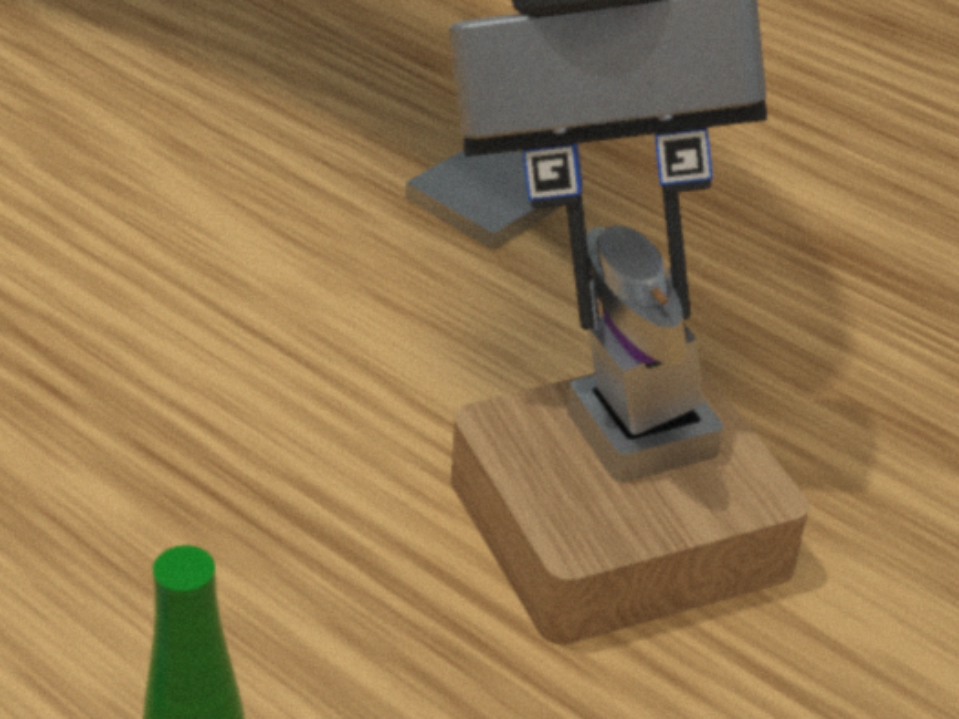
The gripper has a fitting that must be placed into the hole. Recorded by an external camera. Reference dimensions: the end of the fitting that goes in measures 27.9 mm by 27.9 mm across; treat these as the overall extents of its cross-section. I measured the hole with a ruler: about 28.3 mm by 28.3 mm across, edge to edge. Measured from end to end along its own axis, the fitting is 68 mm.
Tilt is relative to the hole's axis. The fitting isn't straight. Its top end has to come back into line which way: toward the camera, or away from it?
away
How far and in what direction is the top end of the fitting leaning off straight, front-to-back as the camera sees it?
6° toward the camera
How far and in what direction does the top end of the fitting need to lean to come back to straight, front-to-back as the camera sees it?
6° away from the camera
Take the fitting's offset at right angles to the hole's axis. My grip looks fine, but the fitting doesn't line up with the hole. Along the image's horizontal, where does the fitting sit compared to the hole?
To the right of it.
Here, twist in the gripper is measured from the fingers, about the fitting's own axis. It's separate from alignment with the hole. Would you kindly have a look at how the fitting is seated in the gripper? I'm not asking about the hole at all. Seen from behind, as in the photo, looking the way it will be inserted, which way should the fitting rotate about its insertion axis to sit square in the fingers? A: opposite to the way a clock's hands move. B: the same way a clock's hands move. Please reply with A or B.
B
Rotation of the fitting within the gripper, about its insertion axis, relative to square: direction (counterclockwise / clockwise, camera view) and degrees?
counterclockwise, 26°
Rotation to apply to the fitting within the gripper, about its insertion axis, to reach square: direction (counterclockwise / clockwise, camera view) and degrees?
clockwise, 26°
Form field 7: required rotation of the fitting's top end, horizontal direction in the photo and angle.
Right, 11°
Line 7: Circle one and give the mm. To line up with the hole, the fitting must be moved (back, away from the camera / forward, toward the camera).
Back, away from the camera, 2.2 mm
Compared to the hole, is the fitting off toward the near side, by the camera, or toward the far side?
Toward the near side, 2.2 mm.
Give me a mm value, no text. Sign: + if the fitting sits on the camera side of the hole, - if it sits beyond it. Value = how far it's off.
2.2
